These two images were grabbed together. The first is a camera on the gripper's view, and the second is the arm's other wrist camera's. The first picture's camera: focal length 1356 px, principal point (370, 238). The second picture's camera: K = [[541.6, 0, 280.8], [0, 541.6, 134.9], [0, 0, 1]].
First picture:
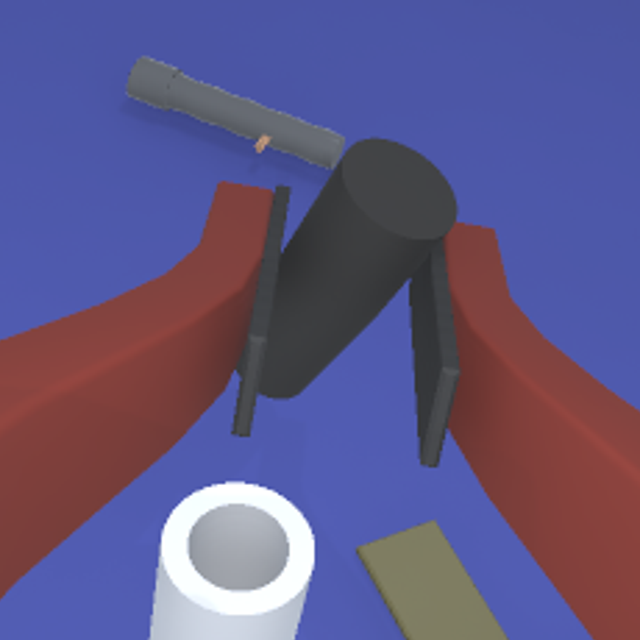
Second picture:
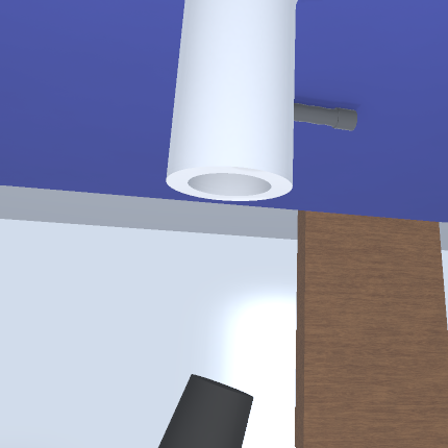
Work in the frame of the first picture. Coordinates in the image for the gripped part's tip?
(271, 363)

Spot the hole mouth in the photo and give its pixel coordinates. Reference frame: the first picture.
(238, 546)

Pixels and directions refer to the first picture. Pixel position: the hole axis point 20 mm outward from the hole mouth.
(258, 442)

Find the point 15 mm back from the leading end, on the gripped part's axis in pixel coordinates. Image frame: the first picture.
(331, 281)

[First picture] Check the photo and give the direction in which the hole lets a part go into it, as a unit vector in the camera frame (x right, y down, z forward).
[-0.17, 0.71, 0.68]

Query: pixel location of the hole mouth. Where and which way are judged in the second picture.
(229, 185)

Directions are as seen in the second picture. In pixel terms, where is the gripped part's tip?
(222, 385)

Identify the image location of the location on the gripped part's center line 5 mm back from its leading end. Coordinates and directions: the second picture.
(209, 424)

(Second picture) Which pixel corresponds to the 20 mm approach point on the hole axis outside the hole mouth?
(220, 332)

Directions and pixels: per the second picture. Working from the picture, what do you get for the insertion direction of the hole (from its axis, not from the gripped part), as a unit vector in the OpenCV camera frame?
[0.02, -0.93, 0.36]

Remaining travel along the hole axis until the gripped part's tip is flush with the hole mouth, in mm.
27 mm

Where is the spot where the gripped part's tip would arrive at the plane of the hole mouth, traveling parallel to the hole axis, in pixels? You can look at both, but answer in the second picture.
(233, 195)

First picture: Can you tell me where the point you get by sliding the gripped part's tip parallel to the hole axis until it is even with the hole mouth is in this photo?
(244, 507)

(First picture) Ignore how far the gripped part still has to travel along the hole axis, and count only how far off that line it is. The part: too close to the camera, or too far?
Too far

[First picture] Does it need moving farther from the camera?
No.

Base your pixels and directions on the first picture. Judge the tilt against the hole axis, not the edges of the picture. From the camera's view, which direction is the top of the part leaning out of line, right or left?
Right

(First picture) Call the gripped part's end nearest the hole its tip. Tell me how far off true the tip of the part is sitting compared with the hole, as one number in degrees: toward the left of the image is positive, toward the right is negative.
17.1°
